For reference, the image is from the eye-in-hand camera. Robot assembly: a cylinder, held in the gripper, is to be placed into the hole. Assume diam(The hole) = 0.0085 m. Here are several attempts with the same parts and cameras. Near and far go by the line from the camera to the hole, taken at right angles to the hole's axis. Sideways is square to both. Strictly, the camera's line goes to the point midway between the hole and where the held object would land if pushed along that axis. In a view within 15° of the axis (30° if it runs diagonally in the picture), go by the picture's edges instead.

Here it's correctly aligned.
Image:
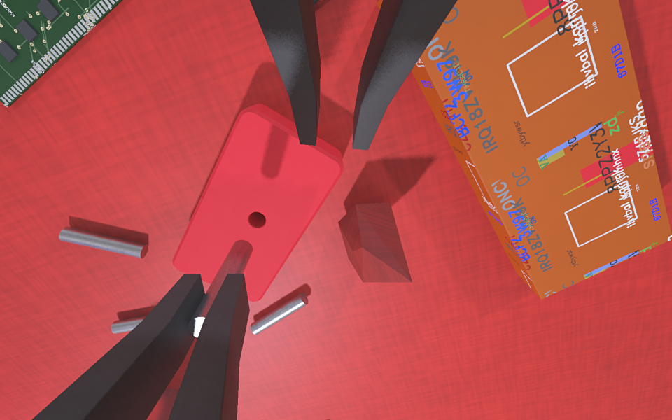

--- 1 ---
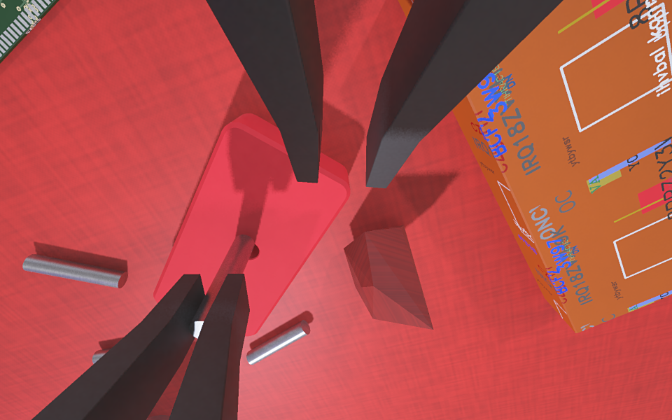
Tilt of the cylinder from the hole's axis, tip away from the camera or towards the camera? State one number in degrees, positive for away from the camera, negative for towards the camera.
-3

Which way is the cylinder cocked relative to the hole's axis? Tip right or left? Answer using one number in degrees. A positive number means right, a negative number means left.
0

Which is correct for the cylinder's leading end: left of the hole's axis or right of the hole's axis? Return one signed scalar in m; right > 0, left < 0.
-0.003

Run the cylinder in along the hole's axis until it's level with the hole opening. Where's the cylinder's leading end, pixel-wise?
(244, 241)

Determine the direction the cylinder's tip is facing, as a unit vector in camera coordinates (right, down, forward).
[0.01, -0.50, 0.86]

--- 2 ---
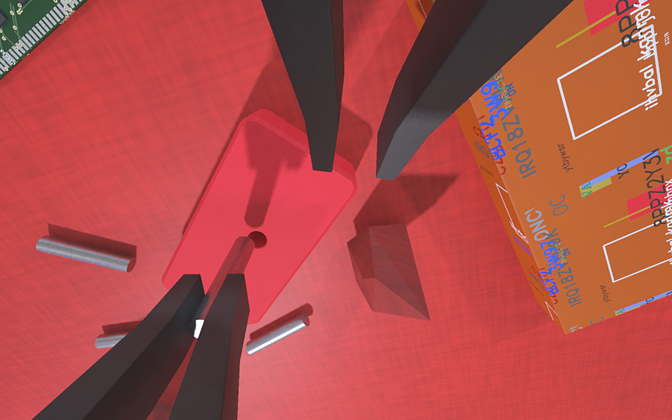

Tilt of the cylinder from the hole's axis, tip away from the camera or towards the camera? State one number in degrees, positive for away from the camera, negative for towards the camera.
-2

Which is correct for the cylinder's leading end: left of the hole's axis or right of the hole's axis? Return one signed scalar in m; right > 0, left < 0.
-0.004

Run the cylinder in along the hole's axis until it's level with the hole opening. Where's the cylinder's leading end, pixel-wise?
(249, 234)

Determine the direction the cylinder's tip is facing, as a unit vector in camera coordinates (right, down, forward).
[0.01, -0.48, 0.88]

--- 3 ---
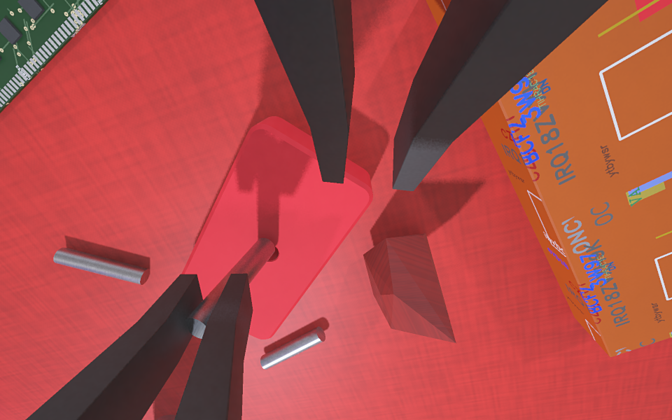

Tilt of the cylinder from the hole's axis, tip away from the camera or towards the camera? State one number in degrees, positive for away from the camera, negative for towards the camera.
-8

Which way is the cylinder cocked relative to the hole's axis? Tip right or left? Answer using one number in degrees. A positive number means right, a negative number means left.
10

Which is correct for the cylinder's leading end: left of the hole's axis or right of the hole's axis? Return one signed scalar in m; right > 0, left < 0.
-0.002

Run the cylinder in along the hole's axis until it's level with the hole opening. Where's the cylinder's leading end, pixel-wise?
(267, 244)

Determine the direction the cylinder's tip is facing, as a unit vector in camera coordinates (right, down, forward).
[0.27, -0.45, 0.85]

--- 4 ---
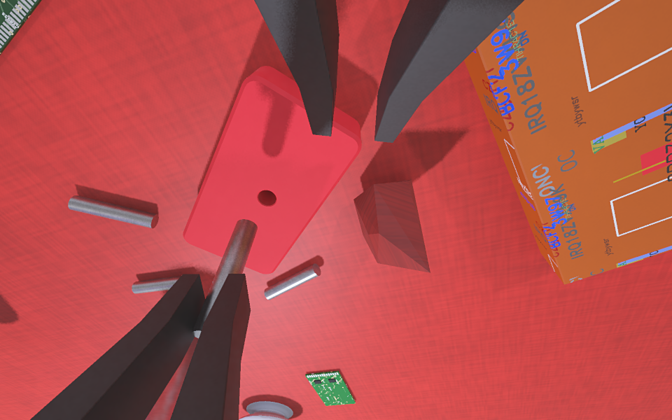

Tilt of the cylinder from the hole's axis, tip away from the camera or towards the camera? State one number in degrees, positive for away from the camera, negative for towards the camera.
-12

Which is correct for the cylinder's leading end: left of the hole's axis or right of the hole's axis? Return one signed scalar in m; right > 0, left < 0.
-0.003

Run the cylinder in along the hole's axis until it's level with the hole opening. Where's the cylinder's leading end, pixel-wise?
(261, 193)

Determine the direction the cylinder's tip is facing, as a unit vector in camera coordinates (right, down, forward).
[0.09, -0.74, 0.67]

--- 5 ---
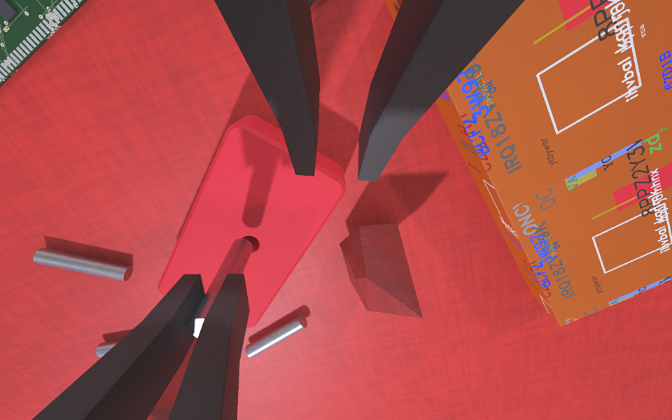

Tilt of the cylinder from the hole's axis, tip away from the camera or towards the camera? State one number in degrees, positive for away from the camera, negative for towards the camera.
0

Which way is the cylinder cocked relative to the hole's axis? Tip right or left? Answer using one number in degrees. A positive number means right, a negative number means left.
0

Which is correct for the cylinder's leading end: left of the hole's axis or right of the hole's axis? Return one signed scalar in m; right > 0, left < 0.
-0.002

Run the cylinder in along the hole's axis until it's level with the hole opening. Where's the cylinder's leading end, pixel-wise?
(247, 236)

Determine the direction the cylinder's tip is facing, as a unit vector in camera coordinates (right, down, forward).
[-0.02, -0.44, 0.90]

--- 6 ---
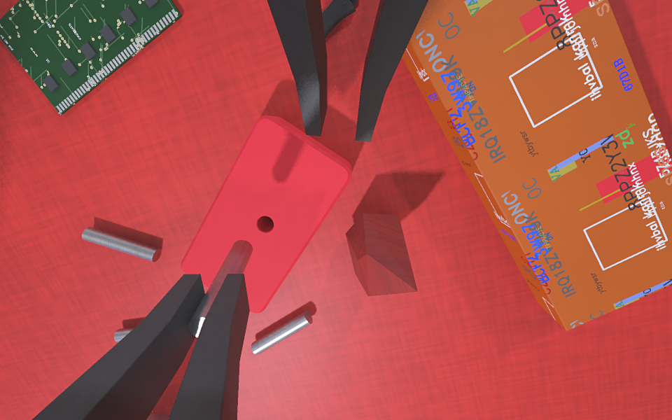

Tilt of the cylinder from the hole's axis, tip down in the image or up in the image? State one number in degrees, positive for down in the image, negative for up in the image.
-9

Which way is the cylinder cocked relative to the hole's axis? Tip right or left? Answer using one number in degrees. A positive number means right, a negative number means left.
-5

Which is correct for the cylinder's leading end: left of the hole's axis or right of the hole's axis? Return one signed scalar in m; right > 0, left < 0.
-0.001

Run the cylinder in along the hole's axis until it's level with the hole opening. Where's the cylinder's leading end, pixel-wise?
(263, 226)

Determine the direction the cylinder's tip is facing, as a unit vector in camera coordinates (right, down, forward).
[-0.02, -0.42, 0.91]

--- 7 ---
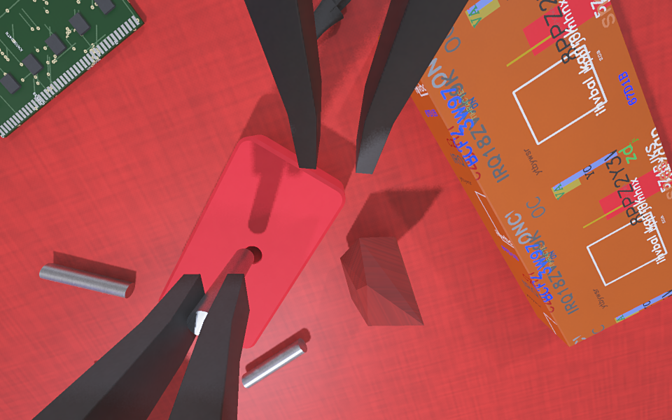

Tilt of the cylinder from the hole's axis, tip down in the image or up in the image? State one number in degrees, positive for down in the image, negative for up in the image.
0

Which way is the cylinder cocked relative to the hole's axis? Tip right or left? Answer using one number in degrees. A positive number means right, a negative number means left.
0

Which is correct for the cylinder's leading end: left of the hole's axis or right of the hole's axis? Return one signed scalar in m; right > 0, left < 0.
0.000

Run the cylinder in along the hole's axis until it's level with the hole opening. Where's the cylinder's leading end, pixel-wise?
(251, 247)

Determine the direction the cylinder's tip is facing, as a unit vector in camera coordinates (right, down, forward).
[-0.01, -0.29, 0.96]
